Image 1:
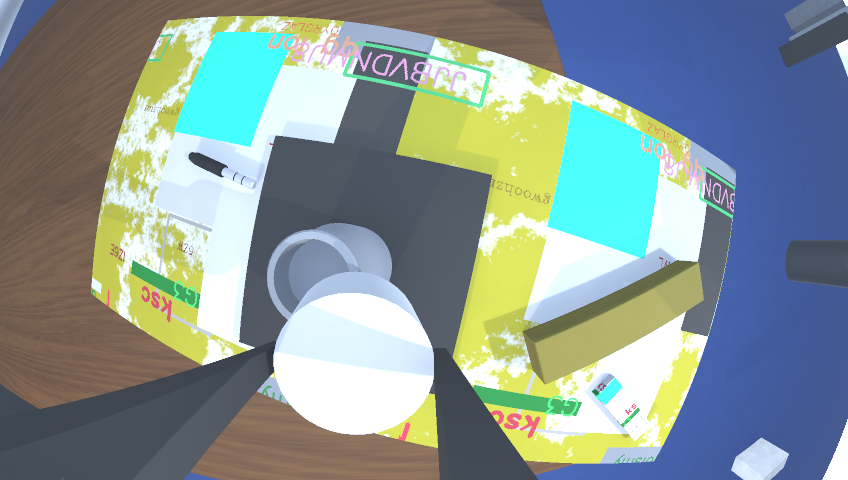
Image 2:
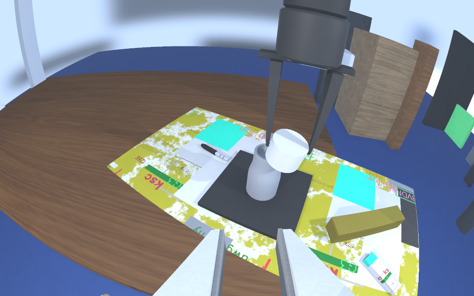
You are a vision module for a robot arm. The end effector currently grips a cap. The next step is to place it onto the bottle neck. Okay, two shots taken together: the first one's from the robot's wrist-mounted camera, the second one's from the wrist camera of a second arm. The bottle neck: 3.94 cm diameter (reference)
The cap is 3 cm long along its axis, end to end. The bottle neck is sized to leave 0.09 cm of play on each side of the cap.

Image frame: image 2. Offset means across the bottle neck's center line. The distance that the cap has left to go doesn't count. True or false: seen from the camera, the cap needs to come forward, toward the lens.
False
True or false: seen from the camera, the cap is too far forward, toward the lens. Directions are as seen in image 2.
True
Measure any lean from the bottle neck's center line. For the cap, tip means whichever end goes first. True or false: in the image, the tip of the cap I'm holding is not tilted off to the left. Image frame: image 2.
False
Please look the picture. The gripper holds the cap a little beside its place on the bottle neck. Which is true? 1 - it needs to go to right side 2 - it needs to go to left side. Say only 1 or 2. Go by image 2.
2
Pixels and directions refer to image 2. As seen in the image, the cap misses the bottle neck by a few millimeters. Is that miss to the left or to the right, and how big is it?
To the right, 19 mm
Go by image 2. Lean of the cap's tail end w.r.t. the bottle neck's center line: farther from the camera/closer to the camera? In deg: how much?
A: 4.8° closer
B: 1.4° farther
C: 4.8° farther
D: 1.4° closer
A
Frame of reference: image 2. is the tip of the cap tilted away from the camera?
yes
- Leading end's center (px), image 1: (355, 333)
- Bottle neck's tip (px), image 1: (310, 280)
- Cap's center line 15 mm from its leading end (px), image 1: (354, 349)
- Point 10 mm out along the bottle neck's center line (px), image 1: (301, 284)
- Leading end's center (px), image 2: (282, 158)
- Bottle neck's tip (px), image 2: (268, 151)
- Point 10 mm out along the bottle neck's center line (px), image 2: (269, 145)
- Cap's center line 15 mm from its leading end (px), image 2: (286, 150)
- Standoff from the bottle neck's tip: 7 mm
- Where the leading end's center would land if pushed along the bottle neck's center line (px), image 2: (281, 162)
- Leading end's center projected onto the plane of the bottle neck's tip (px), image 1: (359, 327)
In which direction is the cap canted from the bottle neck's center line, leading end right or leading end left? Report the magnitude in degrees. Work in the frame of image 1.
10.3° left
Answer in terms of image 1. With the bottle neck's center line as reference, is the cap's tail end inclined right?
Yes
